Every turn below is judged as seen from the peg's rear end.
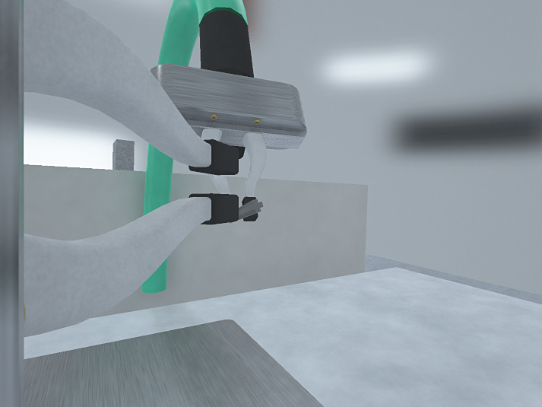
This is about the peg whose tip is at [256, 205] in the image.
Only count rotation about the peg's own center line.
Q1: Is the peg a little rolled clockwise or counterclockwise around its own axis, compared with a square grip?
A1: Clockwise
